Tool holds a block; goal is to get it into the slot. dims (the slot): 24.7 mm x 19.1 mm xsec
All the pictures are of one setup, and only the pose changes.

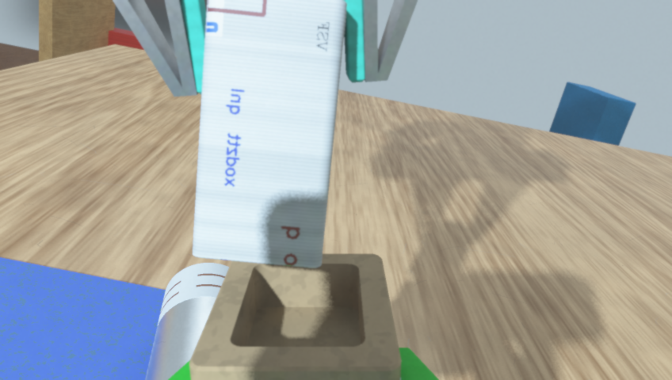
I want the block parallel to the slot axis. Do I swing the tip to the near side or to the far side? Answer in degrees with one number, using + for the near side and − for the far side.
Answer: -10
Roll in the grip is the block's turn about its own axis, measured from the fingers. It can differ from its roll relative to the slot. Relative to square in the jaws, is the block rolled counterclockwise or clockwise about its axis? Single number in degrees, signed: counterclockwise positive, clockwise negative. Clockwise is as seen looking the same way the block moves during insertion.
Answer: -3

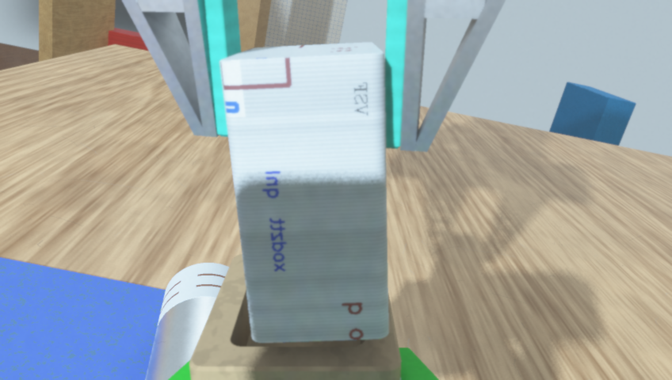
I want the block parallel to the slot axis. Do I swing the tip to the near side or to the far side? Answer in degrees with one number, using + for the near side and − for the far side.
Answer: 0
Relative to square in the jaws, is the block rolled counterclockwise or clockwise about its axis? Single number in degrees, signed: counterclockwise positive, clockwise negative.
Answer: +11

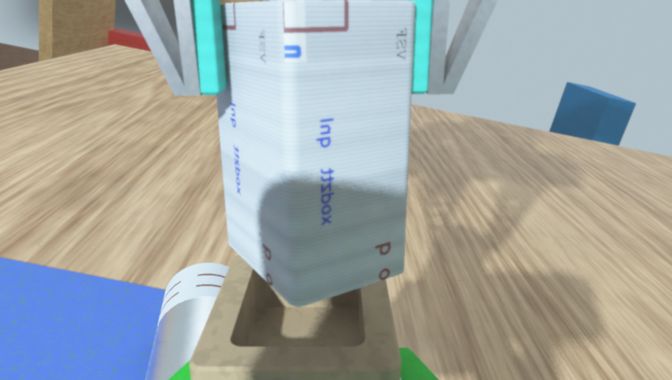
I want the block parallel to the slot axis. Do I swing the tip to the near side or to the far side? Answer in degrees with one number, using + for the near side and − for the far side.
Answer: 0
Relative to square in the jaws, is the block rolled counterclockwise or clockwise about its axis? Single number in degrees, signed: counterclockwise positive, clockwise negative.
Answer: +32
